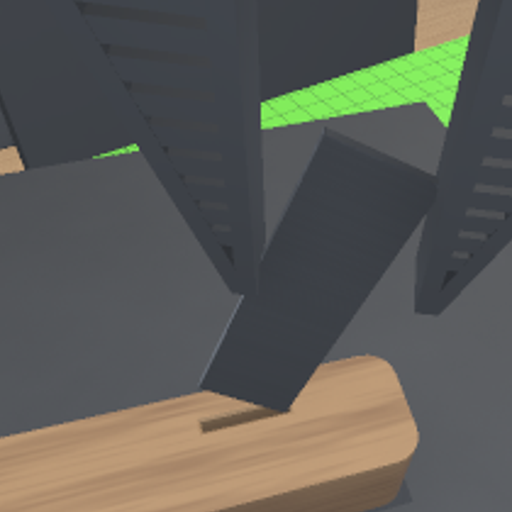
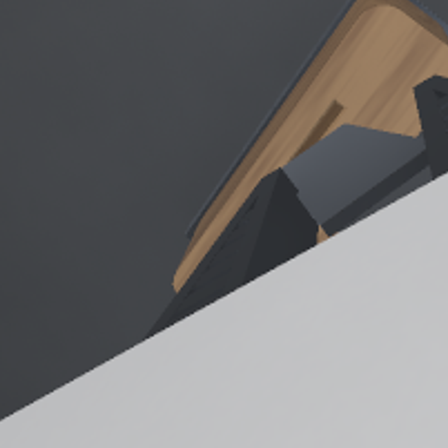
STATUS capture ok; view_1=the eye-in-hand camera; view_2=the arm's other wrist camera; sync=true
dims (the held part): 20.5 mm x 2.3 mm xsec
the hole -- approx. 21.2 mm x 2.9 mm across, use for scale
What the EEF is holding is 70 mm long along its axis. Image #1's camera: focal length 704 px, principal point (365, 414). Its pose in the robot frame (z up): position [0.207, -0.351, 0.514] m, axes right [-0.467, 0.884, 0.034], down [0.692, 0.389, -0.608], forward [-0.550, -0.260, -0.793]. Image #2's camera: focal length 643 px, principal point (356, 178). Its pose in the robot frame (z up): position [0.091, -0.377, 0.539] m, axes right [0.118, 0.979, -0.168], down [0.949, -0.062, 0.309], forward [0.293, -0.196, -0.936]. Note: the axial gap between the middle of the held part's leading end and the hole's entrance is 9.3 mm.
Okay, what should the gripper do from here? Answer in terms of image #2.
Tilt the held part's back end 8.9° left and 20.0° away from the camera, pivoting on its tip. Twist it 21.6° counterclockwise, as seen from its back end. Then slide it straight in.
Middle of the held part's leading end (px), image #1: (243, 397)
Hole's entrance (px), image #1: (245, 415)
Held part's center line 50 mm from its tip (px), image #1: (332, 247)
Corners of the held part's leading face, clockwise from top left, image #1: (199, 380), (286, 405), (285, 413), (198, 388)
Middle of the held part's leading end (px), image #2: (313, 150)
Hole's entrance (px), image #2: (315, 136)
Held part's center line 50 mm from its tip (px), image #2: (354, 173)
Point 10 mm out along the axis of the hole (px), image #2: (313, 151)
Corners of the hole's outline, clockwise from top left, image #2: (334, 102), (343, 108), (297, 169), (288, 163)
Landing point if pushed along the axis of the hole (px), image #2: (315, 136)
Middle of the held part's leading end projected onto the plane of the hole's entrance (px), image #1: (245, 415)
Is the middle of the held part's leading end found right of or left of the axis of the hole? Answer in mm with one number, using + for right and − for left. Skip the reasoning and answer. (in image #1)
0.0
